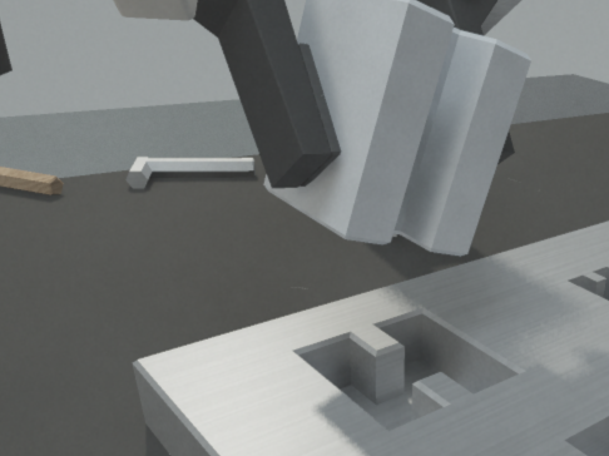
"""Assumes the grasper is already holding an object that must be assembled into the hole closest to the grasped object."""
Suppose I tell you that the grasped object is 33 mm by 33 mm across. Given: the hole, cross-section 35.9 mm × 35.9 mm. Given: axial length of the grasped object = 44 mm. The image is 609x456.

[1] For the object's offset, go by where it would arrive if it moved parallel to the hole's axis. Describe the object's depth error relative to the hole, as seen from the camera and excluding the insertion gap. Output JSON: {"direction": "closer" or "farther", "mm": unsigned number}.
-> {"direction": "farther", "mm": 12.8}
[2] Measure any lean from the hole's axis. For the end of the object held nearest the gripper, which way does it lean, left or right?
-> right
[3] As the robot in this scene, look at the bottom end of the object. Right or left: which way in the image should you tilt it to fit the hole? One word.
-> right
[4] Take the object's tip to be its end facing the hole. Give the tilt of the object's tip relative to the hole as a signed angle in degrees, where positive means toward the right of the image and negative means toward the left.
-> -16.1°
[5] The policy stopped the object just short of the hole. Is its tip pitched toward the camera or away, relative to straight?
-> Its tip is pitched toward the camera.
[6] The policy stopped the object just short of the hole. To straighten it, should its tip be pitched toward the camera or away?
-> Its tip should be pitched away from the camera.
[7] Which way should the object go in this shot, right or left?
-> It should go right.
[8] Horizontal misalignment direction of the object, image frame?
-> left
